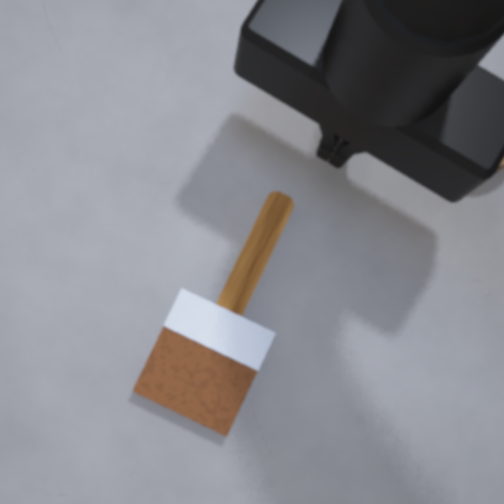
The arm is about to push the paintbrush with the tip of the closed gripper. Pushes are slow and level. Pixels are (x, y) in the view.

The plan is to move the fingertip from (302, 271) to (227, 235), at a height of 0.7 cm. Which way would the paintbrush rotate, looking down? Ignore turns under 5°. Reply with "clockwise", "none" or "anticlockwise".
anticlockwise

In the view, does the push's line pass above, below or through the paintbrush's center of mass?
Above it

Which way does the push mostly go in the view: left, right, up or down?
left
